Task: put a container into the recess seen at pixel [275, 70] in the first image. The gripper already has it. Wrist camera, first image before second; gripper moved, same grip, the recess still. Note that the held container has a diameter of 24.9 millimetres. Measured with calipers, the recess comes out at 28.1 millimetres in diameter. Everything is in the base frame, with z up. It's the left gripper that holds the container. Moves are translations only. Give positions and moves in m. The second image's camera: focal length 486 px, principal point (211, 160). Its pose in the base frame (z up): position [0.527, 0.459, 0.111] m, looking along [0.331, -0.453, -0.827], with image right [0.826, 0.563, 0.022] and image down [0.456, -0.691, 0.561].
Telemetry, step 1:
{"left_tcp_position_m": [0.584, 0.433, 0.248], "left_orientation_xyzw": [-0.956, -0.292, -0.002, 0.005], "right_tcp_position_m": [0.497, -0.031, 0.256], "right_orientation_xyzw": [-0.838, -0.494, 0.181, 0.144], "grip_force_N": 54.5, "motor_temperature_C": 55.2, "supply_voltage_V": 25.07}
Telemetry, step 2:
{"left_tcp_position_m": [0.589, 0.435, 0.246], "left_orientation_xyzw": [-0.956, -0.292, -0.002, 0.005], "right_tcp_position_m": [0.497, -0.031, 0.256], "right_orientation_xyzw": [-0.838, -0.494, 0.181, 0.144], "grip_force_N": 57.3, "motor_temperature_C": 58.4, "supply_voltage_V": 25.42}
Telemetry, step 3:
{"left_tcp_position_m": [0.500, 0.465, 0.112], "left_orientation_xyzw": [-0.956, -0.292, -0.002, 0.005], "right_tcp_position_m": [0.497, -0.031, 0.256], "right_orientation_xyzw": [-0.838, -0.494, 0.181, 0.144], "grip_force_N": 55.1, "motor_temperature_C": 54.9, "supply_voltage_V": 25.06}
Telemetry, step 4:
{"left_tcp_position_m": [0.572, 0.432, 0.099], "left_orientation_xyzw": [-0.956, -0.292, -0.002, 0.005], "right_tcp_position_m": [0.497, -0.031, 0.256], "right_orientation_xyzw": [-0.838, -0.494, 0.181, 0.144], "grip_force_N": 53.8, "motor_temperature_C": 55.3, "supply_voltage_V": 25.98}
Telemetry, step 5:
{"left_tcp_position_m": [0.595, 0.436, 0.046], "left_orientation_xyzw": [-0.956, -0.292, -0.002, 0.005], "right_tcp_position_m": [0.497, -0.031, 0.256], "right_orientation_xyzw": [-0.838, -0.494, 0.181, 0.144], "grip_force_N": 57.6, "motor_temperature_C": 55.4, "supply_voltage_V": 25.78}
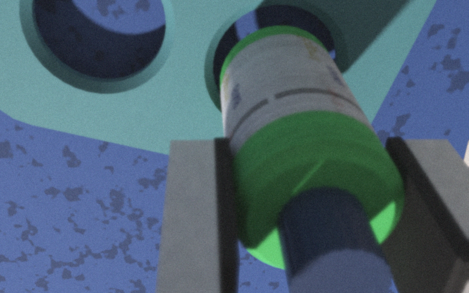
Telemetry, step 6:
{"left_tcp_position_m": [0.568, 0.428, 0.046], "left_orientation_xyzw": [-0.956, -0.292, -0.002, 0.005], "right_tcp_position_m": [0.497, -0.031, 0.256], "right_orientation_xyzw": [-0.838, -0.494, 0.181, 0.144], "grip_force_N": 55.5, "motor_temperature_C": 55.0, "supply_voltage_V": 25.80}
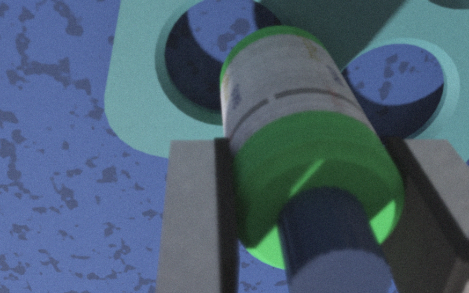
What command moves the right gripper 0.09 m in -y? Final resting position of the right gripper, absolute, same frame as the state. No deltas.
[0.497, -0.121, 0.256]
